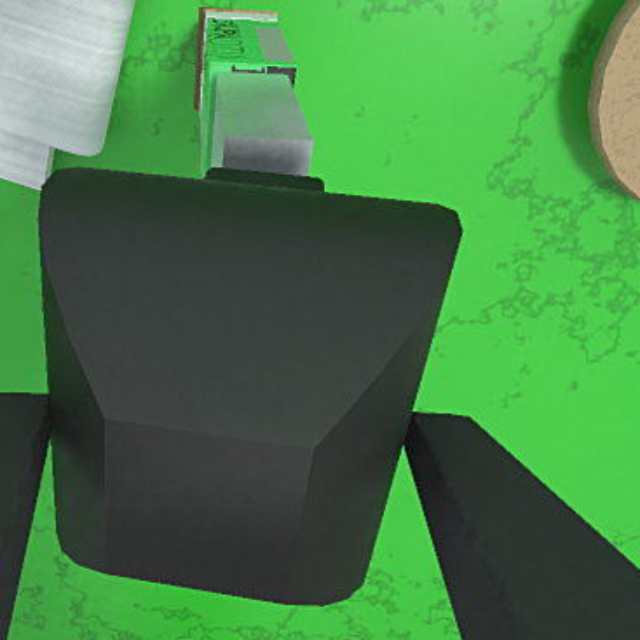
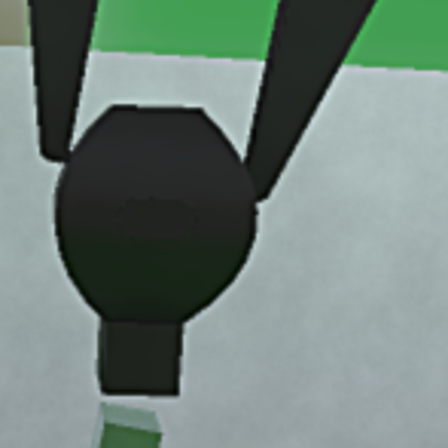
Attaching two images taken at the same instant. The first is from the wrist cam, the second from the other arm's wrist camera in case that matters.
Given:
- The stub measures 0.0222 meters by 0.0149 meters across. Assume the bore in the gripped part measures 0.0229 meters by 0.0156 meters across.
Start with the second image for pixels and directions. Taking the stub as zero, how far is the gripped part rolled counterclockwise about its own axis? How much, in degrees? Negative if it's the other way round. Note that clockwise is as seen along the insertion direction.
0
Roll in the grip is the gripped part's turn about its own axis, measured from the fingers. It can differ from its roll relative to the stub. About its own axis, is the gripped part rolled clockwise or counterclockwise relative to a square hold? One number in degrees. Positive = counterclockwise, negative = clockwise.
0
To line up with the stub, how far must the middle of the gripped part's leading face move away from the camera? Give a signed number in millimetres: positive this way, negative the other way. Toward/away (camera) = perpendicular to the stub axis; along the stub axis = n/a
+5
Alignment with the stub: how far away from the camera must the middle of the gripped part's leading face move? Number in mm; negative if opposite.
+5
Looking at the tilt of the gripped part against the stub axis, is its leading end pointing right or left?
Right
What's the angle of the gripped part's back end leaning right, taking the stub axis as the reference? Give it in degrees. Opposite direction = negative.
-9
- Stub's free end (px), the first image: (261, 201)
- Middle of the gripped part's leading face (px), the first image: (256, 247)
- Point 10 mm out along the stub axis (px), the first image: (265, 224)
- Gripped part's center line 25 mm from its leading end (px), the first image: (241, 319)
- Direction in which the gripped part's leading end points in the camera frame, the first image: [0.18, -0.57, 0.80]
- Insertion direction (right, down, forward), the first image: [0.03, -0.59, 0.81]
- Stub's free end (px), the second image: (130, 416)
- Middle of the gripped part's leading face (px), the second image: (135, 384)
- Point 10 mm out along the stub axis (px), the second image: (138, 379)
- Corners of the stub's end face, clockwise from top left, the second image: (100, 401), (154, 411), (162, 433), (104, 422)
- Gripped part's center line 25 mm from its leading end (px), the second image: (142, 284)
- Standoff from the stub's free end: 9 mm
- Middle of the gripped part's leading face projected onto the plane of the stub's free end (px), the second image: (128, 420)
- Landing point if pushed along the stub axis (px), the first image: (253, 225)
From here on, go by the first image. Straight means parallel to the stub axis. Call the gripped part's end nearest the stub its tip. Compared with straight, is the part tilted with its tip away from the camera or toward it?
It's tilted with its tip away from the camera.
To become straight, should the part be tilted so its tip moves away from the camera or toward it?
It should be tilted so its tip moves toward the camera.
